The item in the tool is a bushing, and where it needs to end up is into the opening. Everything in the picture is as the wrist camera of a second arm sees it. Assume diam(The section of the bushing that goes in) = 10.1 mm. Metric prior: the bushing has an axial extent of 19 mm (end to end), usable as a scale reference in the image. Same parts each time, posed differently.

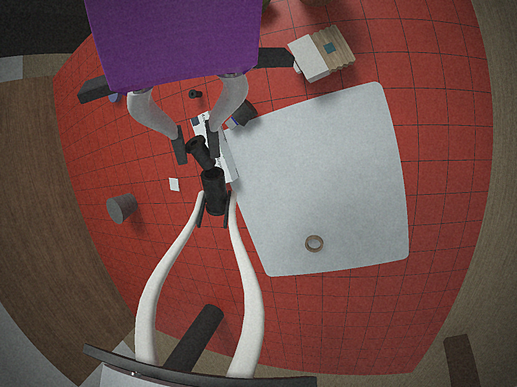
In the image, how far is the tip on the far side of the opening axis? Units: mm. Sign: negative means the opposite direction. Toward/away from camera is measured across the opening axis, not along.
+2.0
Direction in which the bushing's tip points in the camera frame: [0.34, 0.58, 0.74]

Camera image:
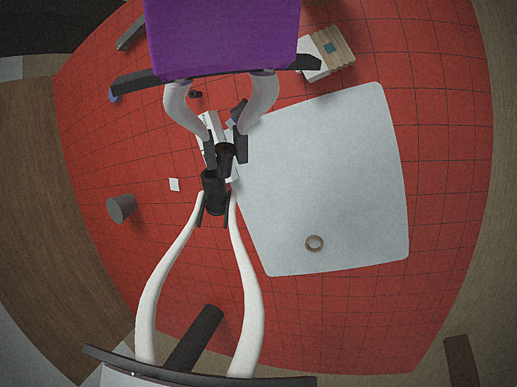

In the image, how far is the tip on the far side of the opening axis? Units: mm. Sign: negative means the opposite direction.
-4.0
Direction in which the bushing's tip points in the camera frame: [-0.18, 0.74, 0.65]

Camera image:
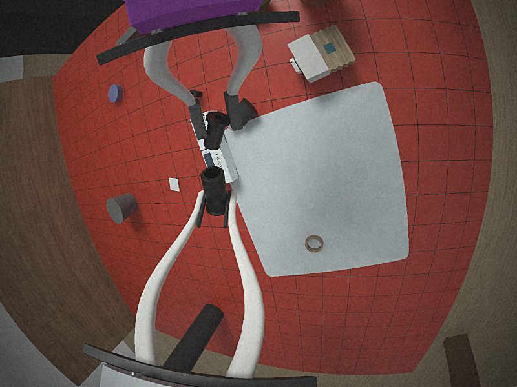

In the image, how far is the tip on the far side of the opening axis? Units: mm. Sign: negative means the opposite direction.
+0.5
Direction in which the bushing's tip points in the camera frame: [-0.32, 0.67, 0.68]

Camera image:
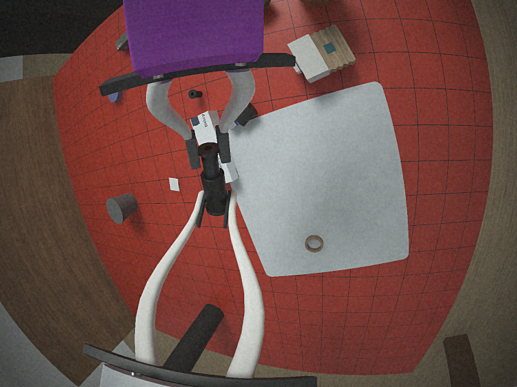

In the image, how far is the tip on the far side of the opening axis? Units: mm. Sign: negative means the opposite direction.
0.0
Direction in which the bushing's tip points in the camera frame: [0.00, 0.72, 0.69]

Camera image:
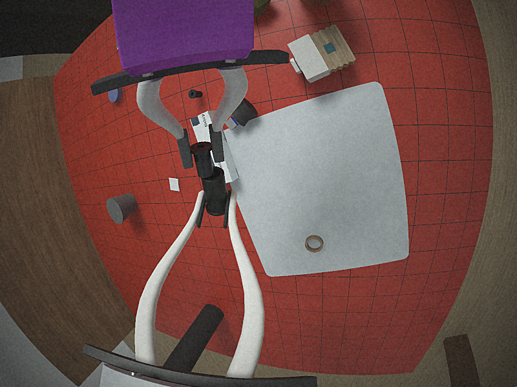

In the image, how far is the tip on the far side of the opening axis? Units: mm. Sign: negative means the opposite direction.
-1.9
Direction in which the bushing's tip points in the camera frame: [0.03, 0.79, 0.61]

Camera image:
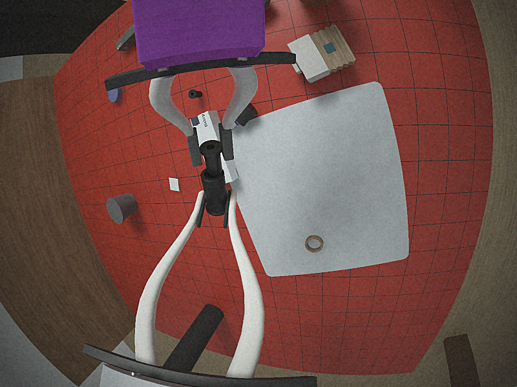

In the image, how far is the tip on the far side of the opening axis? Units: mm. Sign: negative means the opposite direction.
+1.9
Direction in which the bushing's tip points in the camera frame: [-0.02, 0.64, 0.77]

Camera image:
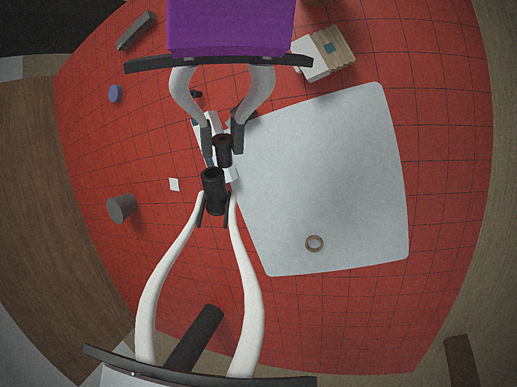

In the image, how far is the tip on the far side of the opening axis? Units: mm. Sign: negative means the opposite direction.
+4.2
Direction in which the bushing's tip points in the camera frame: [0.00, 0.72, 0.70]

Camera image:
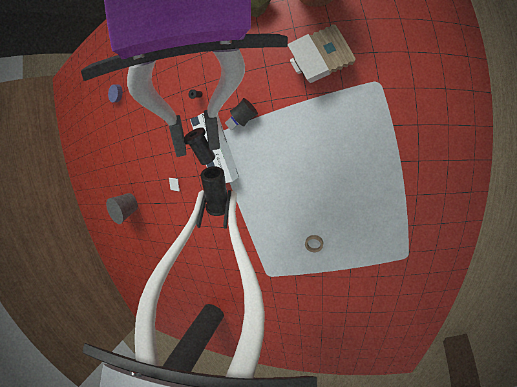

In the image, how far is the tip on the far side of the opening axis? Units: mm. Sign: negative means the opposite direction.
-1.3
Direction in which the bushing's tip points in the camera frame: [0.32, 0.68, 0.66]
